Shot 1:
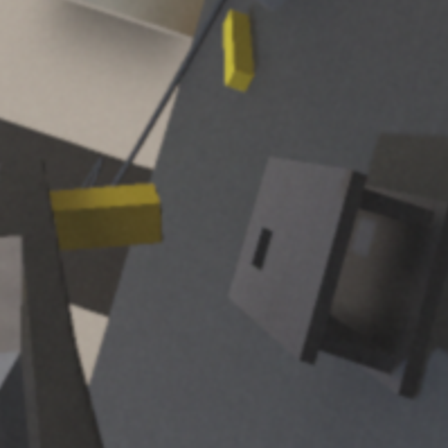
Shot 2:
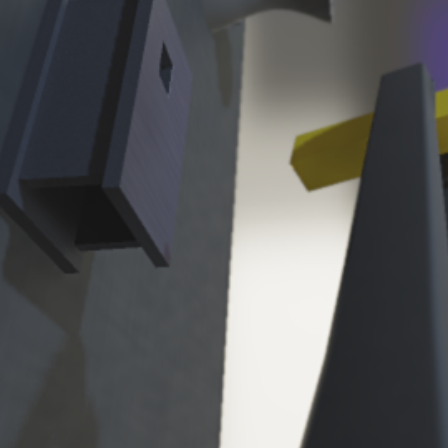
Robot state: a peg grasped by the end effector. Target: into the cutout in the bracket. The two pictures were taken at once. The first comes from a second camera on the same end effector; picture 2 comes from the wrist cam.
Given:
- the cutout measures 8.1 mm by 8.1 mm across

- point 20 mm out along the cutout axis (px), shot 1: [168, 216]
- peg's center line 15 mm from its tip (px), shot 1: [75, 218]
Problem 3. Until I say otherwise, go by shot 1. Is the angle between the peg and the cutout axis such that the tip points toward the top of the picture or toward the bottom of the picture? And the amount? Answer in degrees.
up, 23°
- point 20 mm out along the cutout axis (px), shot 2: [268, 64]
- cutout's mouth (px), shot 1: [261, 248]
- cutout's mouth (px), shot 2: [166, 69]
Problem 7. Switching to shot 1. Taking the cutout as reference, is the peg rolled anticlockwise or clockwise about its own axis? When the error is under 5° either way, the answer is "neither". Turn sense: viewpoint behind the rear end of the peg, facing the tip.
clockwise
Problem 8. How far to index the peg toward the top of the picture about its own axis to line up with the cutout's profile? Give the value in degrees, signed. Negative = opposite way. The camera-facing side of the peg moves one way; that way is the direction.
20
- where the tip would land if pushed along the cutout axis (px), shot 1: [301, 261]
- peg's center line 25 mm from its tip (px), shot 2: [427, 126]
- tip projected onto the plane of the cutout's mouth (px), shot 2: [153, 172]
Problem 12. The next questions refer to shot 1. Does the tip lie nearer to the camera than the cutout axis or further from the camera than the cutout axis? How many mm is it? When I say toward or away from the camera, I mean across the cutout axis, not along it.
nearer, 23 mm
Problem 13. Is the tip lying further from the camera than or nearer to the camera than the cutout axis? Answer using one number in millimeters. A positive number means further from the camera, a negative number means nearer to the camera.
-23
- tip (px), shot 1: [158, 212]
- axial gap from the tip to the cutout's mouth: 27 mm
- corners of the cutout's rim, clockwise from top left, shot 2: [163, 40], [173, 65], [168, 97], [158, 72]
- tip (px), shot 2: [300, 164]
